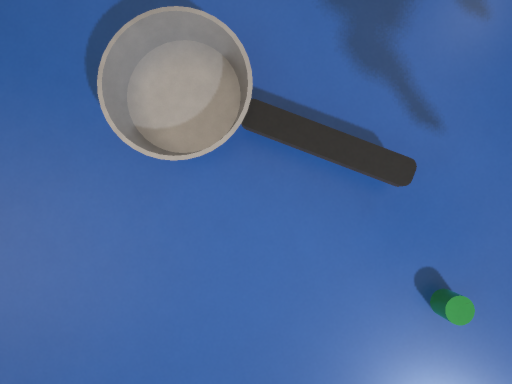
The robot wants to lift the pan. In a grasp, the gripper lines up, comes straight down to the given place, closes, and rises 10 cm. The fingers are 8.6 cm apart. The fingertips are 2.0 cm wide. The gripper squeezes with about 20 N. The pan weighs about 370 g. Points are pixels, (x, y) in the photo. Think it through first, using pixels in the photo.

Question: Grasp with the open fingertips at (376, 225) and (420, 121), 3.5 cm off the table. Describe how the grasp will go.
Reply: Way in: clear.
The fingers overlap it by 0.6 cm from their tips.
Width at the pads: 2.1 cm
Once gripped, the pads press on it head-on.
Weight: about 370 g
Center of mass: (195, 97), 17.0 cm horizontally from the middle of where it's gripped
That's more twist than the pads can resist.
Answer: It swings in the fingers, since they grip too far from its center of mass.
